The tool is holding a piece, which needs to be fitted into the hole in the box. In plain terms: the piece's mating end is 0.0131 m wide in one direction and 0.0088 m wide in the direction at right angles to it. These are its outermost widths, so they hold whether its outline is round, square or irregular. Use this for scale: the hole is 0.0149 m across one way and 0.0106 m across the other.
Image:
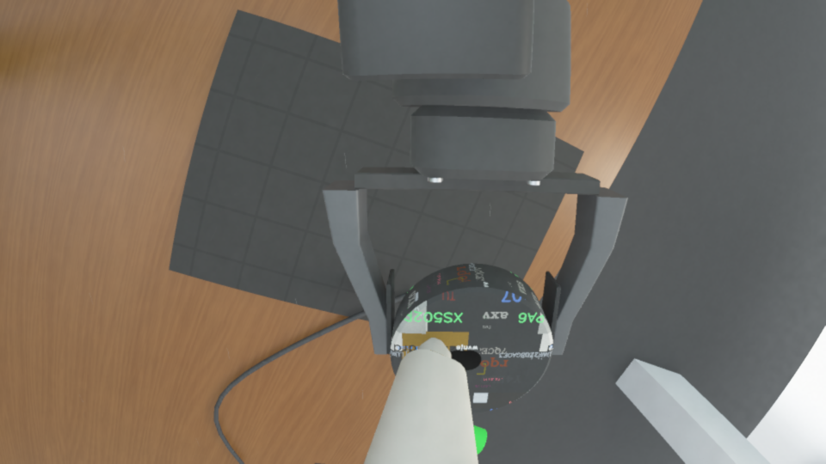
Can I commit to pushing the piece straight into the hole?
Not yet. Swing the piece's rear end 3.6° right, pivoting on its tip. Turn it 25.3° counterclockwise, as seen from its rear end. Move the piece 10 mm right and 10 mm to the far side. Then push it straight in.

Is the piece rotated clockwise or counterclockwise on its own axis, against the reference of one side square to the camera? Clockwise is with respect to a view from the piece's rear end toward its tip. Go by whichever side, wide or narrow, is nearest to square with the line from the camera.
clockwise
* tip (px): [435, 342]
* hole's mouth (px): [462, 360]
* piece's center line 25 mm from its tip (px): [431, 386]
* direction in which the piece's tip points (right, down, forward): [0.10, -0.38, 0.92]
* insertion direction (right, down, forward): [0.04, -0.38, 0.92]

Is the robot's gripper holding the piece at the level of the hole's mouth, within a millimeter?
yes
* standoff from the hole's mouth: 0 mm
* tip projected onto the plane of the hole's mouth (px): [435, 342]
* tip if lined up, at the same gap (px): [463, 360]
